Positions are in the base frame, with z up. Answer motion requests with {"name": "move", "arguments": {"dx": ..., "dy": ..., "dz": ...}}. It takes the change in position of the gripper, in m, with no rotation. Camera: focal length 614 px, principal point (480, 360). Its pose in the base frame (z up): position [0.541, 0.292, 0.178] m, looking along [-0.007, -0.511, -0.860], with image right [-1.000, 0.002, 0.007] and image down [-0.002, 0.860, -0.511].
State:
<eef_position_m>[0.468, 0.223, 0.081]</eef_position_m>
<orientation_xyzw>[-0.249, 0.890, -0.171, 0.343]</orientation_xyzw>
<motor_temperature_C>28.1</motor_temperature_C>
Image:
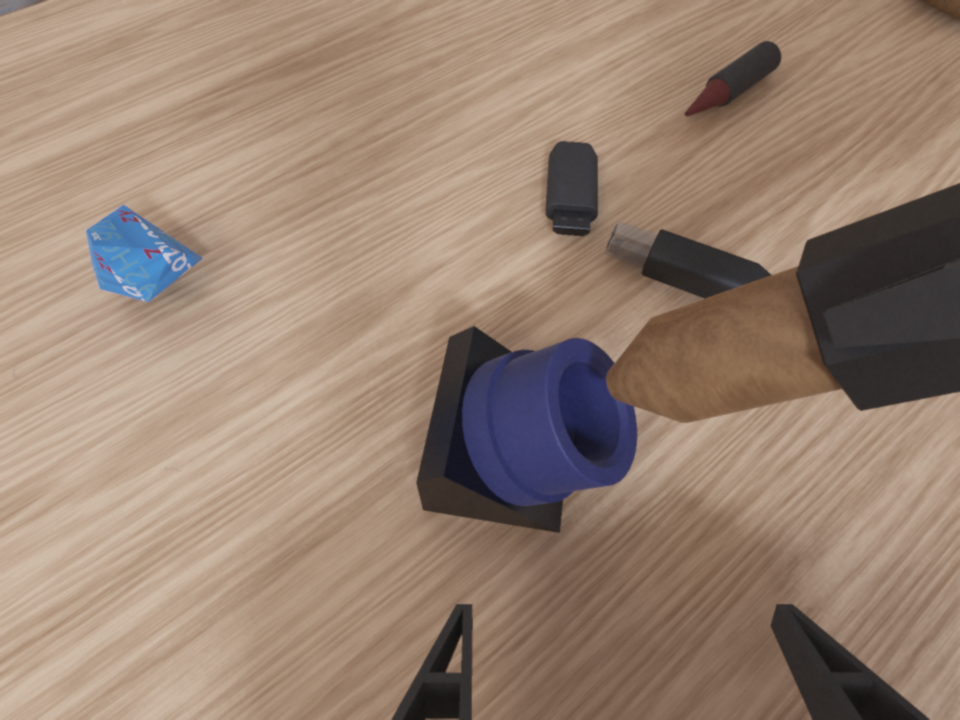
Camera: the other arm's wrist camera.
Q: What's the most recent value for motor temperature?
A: 28.1 C

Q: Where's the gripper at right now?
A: [0.468, 0.223, 0.081]

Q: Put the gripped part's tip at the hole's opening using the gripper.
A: {"name": "move", "arguments": {"dx": 0.004, "dy": 0.003, "dz": -0.008}}
